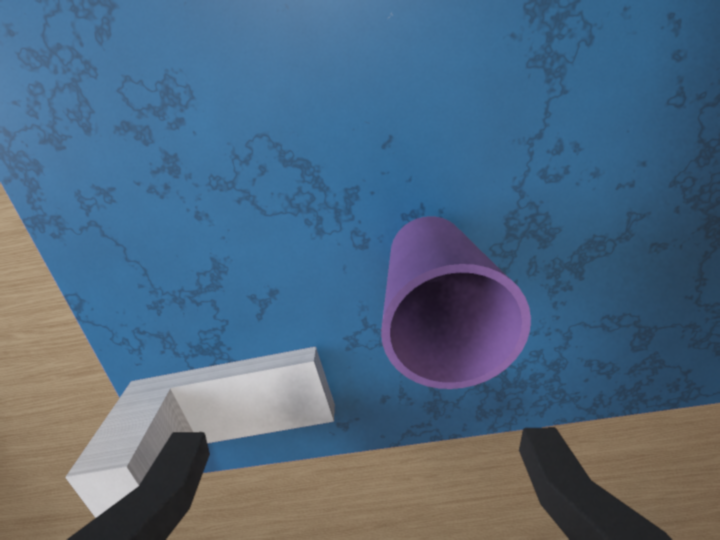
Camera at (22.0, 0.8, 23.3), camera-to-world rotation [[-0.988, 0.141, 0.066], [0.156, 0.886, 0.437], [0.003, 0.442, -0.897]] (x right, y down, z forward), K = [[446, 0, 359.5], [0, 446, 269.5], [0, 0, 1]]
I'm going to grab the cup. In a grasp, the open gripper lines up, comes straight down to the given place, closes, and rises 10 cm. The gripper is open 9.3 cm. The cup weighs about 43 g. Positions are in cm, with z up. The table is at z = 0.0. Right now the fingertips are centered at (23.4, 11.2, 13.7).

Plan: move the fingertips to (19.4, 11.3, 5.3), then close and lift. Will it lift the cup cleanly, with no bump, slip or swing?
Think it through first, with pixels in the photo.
Open fingertips: (347, 291) and (550, 288)
Their height above the table: 5.3 cm
Way in: clear.
The fingers overlap it by 2.7 cm from their tips.
Width at the pads: 5.7 cm
Once gripped, the pads press on it about 5° from head-on.
Weight: about 43 g
Center of mass: (439, 283), 0.5 cm horizontally from the middle of where it's gripped
The pads can hold that.
Answer: Yes.

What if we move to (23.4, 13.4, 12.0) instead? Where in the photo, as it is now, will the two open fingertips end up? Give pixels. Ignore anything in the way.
(241, 449) and (504, 446)
